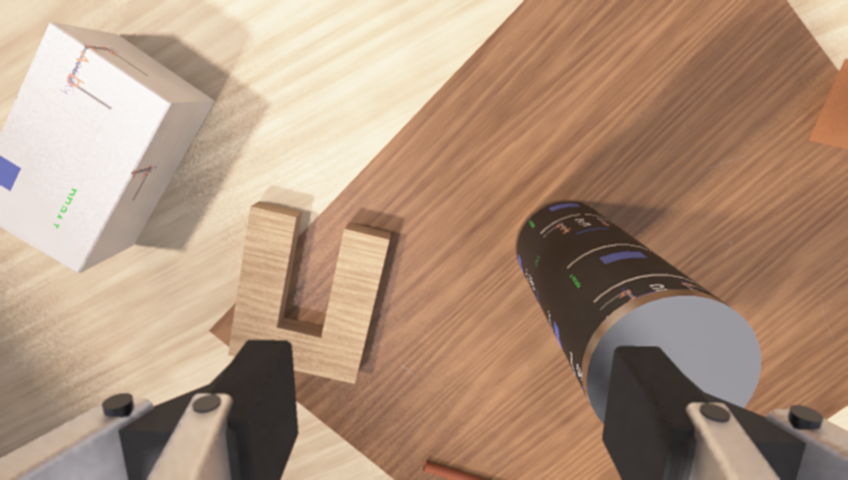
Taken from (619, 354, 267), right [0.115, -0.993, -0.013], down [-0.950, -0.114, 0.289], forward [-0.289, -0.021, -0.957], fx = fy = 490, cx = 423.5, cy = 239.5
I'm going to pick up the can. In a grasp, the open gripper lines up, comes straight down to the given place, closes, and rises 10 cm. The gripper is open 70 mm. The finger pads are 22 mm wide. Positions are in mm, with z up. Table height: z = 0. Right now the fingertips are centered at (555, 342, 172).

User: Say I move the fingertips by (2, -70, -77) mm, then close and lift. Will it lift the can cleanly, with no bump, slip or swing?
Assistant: Yes
